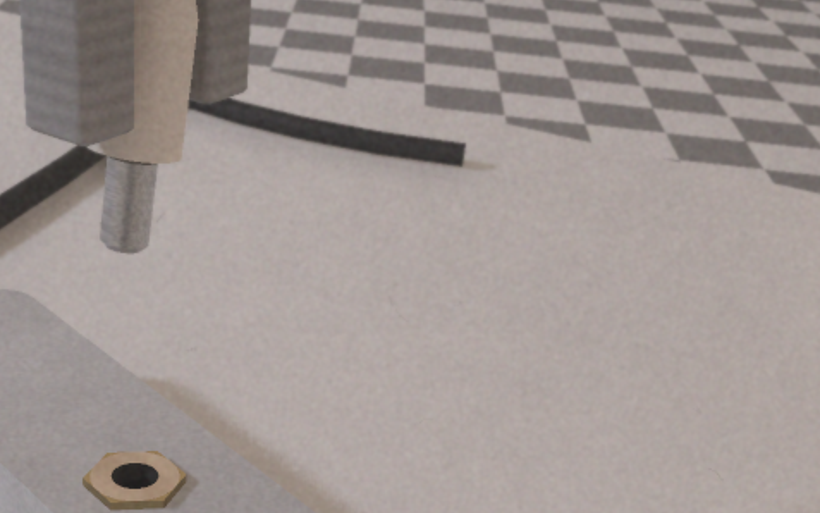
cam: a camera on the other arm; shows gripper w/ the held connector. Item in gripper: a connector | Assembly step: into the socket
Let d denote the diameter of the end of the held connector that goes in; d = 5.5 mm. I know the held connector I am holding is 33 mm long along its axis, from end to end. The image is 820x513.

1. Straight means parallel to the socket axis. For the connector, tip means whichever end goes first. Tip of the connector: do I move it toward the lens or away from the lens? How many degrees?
Away from the lens, 8°
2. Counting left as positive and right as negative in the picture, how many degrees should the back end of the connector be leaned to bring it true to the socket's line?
6°
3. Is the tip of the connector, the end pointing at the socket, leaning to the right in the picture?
No
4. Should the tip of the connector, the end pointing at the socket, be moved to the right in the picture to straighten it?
Yes
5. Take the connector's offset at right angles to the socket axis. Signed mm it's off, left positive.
1.1 mm
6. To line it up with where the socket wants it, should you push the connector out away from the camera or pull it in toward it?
Pull in
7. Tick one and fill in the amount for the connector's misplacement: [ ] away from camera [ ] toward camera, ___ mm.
Away from camera, 1.0 mm
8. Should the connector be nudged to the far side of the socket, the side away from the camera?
No
